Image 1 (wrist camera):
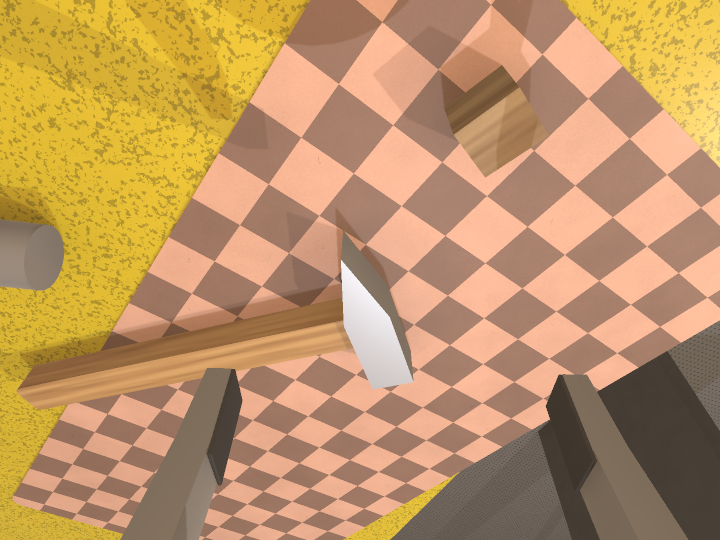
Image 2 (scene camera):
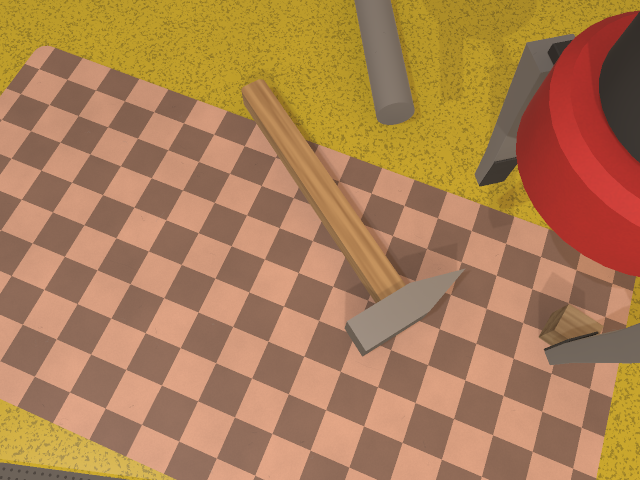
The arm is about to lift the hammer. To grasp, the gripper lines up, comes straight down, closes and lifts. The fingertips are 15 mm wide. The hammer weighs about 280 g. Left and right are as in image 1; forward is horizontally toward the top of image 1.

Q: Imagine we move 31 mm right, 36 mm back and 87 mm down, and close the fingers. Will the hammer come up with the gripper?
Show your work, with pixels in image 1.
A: Open fingertips: (354, 287) and (543, 291)
Their height above the table: 3 mm
Way in: a finger hits the hammer at (353, 325).
Answer: No.

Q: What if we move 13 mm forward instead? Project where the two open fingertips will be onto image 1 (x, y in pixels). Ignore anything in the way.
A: (231, 354) and (563, 360)

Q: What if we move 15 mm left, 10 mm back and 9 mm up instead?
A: (188, 430) and (501, 436)

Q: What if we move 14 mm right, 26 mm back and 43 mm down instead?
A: (309, 339) and (538, 343)

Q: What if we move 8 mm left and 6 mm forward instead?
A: (207, 370) and (528, 375)
